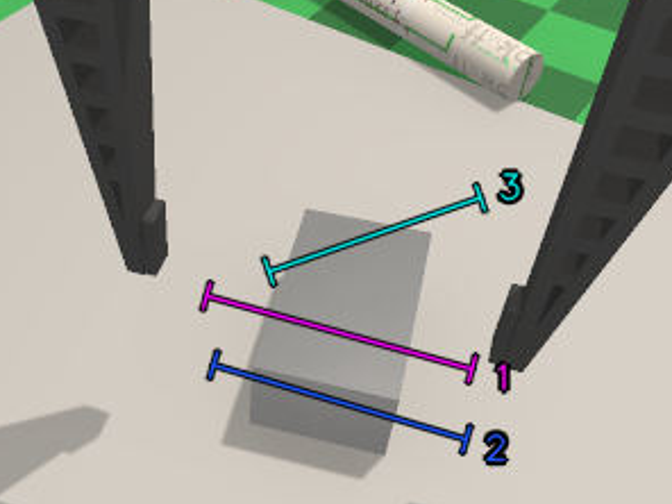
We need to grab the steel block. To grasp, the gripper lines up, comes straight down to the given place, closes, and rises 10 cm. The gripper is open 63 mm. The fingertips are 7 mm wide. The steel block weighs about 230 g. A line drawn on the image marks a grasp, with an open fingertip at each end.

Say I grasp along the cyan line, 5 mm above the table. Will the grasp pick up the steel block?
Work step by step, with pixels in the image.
Open fingertips: [269, 271] and [480, 197]
Way in: clear.
The fingers overlap it by 15 mm from their tips.
They only catch its edge, so the first finger pushes it aside.
Answer: No.
